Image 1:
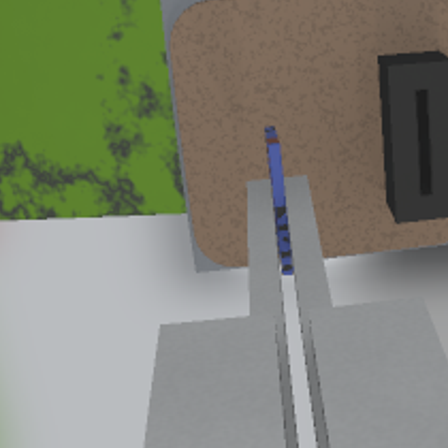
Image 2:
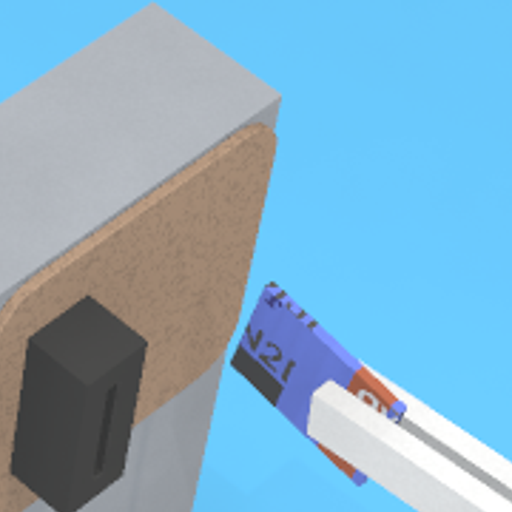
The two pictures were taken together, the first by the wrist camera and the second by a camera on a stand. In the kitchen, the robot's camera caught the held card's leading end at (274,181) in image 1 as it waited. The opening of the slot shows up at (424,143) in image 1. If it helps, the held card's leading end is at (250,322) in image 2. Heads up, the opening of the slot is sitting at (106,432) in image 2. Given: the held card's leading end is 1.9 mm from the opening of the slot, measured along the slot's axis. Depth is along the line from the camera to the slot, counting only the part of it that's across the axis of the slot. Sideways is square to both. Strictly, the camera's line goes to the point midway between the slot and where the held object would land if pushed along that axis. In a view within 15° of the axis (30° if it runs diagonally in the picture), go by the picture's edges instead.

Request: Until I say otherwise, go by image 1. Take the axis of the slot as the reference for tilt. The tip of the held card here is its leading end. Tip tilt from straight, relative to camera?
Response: 8° away from the camera.
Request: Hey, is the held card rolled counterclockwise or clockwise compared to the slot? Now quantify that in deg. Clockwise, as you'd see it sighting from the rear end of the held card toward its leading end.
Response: 0°
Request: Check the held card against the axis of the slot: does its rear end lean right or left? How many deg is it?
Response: 3° right
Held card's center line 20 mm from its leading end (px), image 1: (278,198)
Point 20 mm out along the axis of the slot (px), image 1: (445,170)
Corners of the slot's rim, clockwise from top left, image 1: (416,90), (427,89), (431,194), (421,196)
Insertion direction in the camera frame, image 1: [-0.15, -0.30, 0.94]
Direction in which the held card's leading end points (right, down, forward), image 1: [-0.15, -0.15, 0.98]
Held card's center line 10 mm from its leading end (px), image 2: (291,361)
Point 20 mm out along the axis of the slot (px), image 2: (192,503)
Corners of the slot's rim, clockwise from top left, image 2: (109,390), (119,383), (103,472), (93,479)
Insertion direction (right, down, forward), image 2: [-0.69, -0.58, 0.43]
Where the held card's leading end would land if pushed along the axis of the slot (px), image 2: (242,316)
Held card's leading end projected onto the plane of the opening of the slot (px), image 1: (274,178)
